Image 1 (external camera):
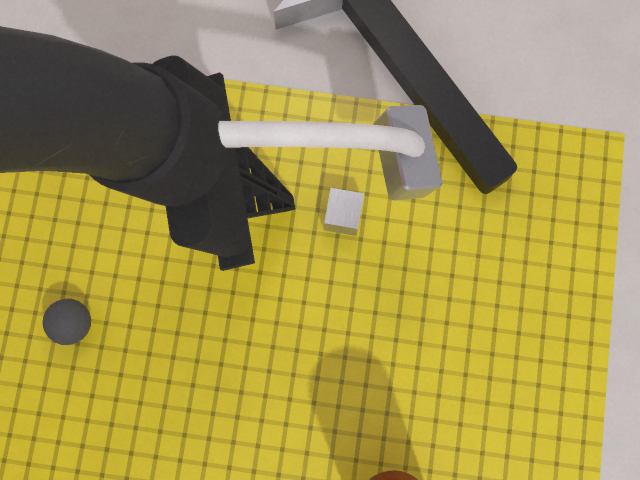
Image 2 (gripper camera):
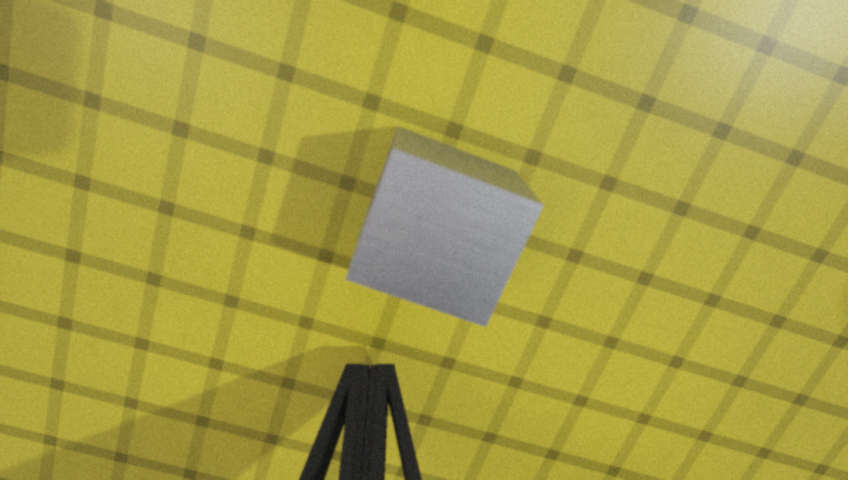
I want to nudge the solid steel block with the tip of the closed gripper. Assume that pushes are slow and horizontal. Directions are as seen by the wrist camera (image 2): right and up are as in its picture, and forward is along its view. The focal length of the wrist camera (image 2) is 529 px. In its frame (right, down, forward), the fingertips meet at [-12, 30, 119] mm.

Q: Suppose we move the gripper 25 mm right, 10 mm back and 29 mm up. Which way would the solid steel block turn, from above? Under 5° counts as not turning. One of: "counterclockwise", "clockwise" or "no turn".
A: counterclockwise
